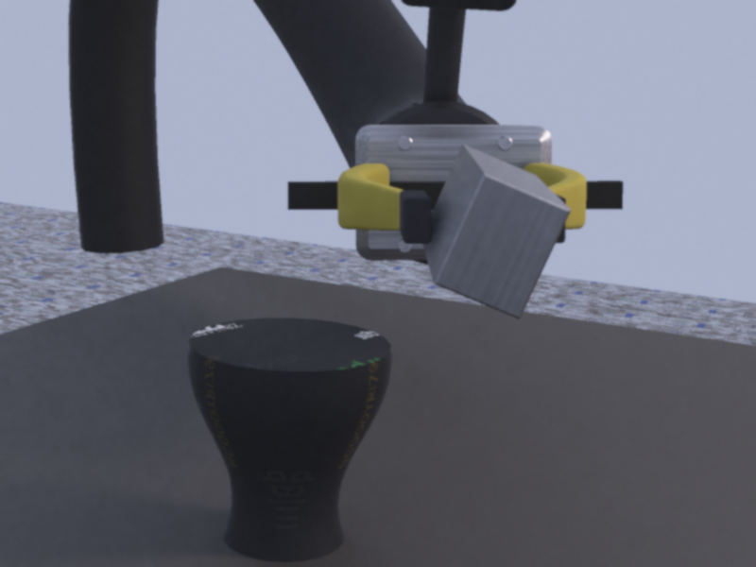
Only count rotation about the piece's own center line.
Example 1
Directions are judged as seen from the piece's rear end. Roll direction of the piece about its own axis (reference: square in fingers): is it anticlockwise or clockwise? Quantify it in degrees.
23° anticlockwise
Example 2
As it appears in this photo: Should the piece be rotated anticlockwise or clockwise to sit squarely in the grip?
Anticlockwise
